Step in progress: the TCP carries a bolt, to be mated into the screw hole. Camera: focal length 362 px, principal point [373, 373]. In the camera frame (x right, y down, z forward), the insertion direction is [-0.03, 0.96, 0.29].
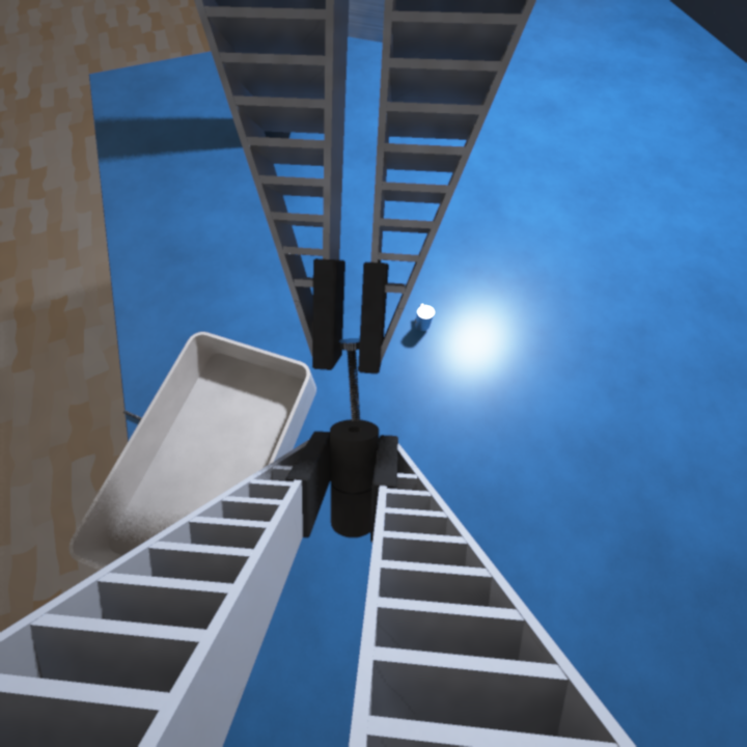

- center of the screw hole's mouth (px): [354, 429]
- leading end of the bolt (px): [355, 419]
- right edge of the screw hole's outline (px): [360, 429]
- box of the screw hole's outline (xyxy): [348, 426, 360, 432]
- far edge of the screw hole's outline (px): [354, 426]
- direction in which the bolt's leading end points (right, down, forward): [0.04, 0.96, 0.29]
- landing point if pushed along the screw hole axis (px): [355, 425]
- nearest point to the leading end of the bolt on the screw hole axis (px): [354, 423]
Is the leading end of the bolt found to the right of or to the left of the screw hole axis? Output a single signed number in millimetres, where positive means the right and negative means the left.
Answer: 0.3
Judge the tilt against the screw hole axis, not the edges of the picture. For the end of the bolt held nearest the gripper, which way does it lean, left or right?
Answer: left
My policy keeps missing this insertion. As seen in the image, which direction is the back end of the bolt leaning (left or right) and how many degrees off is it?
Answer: Left, 4 degrees
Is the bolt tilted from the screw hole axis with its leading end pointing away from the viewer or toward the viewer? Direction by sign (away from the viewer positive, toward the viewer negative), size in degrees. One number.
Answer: -1
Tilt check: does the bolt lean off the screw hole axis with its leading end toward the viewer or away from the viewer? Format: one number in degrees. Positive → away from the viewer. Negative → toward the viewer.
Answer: -1
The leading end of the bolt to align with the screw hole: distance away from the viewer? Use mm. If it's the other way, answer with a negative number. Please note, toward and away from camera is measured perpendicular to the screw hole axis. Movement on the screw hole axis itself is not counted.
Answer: -2.9
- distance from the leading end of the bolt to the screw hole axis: 2.9 mm
